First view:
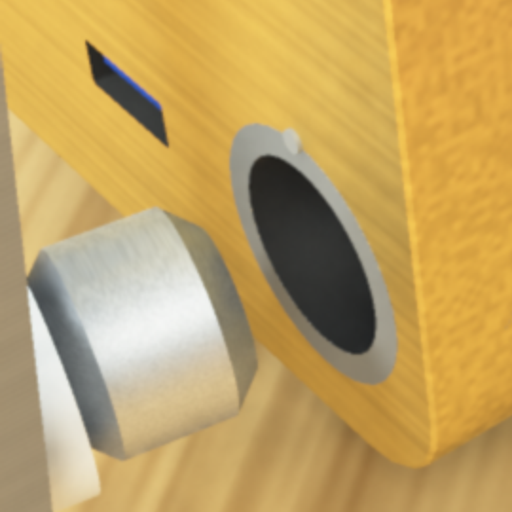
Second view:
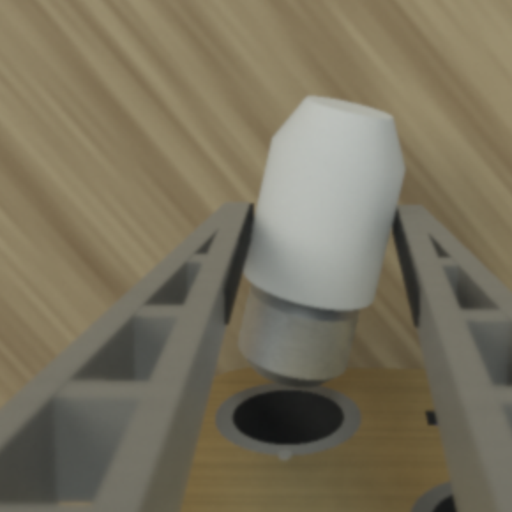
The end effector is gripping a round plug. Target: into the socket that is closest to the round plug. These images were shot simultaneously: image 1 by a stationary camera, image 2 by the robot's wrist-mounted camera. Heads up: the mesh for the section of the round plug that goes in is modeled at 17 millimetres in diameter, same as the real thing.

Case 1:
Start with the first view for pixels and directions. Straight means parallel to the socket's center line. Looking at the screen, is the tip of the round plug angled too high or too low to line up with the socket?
Too low
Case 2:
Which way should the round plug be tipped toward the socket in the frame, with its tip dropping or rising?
rising
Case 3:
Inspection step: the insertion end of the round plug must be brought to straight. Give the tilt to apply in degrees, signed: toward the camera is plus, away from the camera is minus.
-10°
